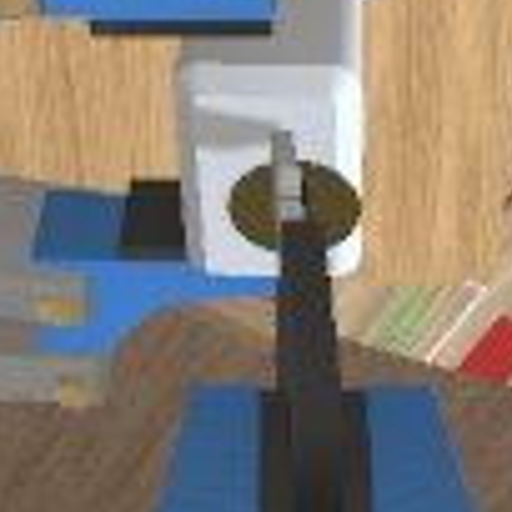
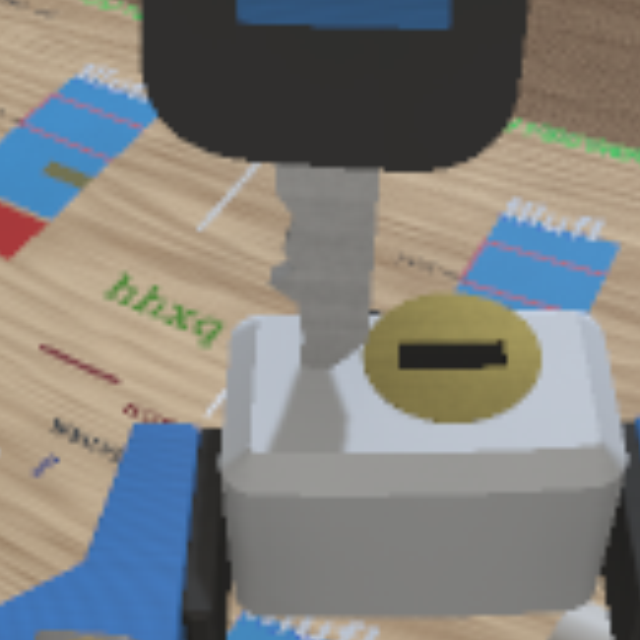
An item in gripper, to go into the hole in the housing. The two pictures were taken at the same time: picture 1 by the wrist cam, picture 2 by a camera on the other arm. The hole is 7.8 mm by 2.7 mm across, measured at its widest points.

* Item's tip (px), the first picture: [282, 138]
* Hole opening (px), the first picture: [294, 208]
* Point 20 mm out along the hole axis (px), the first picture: [281, 359]
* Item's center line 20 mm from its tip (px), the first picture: [296, 296]
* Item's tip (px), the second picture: [316, 359]
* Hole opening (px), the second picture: [452, 355]
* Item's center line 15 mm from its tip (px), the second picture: [324, 198]
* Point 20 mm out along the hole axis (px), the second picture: [466, 156]
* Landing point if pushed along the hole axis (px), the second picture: [316, 365]
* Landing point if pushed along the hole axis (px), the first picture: [282, 133]

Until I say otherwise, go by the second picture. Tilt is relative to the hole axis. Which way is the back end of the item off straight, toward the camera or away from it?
Away from the camera, by 7°.

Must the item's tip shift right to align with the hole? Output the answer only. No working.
Yes

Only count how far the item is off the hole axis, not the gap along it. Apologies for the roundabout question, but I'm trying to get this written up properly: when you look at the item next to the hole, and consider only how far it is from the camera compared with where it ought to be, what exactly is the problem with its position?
It's too close to the camera

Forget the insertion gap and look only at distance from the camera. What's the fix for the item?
Move it away from the camera.

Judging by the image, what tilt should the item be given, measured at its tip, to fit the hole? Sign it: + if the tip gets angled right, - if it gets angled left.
2°

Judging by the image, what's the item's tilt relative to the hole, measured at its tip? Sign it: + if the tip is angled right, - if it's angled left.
-2°

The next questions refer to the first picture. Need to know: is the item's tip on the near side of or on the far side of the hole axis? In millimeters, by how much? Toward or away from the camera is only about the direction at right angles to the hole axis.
9.7 mm to the near side

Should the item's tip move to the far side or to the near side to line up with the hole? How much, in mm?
9.7 mm to the far side
